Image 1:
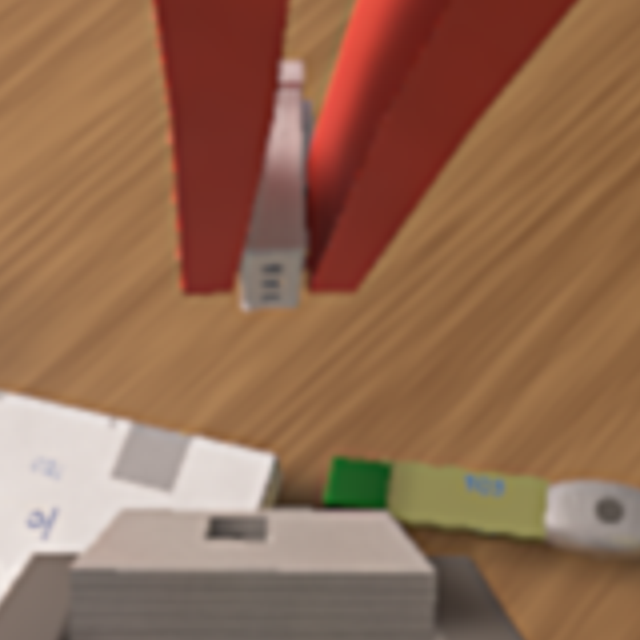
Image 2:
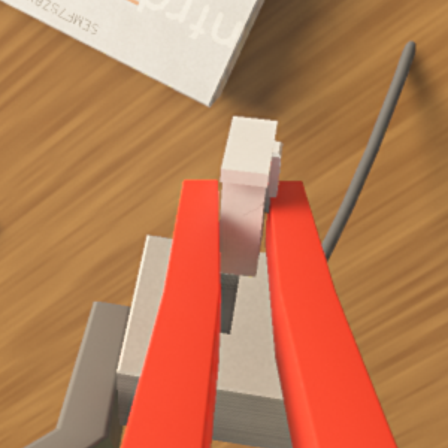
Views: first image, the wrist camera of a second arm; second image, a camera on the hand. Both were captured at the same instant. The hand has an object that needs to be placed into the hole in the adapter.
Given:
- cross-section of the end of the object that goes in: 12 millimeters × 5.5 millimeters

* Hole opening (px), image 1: (237, 527)
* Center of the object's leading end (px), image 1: (271, 283)
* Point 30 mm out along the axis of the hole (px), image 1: (241, 216)
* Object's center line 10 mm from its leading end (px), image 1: (268, 181)
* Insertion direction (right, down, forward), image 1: [-0.02, 0.99, 0.14]
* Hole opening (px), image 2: (217, 297)
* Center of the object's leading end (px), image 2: (240, 250)
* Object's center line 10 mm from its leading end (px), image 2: (245, 191)
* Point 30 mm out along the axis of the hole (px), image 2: (229, 187)
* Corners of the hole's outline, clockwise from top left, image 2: (204, 262), (241, 268), (230, 334), (192, 328)
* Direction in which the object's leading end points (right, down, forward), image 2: [-0.05, 0.80, 0.60]
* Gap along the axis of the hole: 23.4 mm
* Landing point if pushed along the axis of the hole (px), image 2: (229, 330)
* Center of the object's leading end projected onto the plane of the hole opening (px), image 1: (267, 539)
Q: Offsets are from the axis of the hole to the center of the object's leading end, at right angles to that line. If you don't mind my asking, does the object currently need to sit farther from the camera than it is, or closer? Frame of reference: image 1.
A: farther
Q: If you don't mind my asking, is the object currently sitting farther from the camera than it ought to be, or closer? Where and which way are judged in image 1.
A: closer
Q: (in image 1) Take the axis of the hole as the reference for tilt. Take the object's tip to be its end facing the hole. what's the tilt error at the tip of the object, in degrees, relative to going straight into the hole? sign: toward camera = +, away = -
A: +20°
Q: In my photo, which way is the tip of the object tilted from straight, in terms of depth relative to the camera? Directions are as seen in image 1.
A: Toward the camera
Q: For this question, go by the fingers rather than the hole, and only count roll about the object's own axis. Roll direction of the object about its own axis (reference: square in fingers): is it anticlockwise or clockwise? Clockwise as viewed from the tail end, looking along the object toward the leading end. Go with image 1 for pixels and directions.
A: Clockwise
